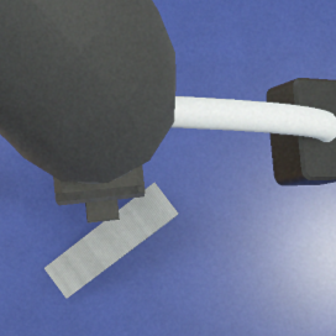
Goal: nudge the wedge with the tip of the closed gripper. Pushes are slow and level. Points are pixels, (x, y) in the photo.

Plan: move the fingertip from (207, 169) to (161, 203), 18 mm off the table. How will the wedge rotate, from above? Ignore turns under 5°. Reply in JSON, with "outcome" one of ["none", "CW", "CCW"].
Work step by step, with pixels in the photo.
In the photo, it goes mostly left.
The center of mass is at (125, 230).
The push's line passes through the center of mass.
Pushing left, through the center of mass, slides it with almost no turn.
Answer: {"outcome": "none"}
